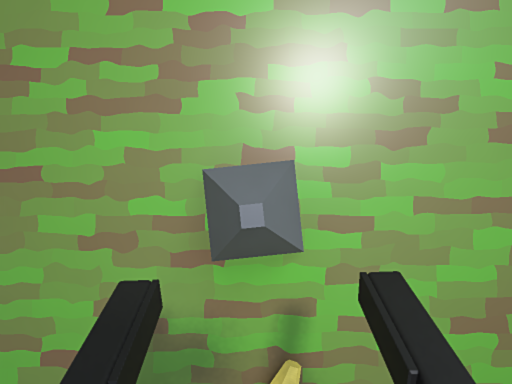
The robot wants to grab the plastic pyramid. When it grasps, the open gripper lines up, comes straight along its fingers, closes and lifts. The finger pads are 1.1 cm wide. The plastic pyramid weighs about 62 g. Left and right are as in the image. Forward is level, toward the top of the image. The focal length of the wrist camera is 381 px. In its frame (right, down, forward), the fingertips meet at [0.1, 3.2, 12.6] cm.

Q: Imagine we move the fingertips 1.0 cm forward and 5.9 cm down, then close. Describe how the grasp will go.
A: It slips out as the fingers close.

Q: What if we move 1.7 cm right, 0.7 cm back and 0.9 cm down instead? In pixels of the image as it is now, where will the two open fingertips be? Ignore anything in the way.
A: [215, 307] and [399, 300]

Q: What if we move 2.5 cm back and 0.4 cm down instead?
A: [164, 364] and [355, 358]

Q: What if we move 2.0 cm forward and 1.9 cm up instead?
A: [144, 240] and [376, 231]

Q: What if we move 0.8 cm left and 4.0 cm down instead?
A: [166, 268] and [316, 263]

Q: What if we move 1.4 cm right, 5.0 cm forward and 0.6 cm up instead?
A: [200, 139] and [406, 131]

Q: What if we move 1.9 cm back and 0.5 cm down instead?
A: [164, 345] and [354, 338]

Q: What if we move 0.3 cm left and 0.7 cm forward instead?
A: [152, 271] and [349, 264]

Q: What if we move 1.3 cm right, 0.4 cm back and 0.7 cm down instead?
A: [202, 300] and [389, 293]
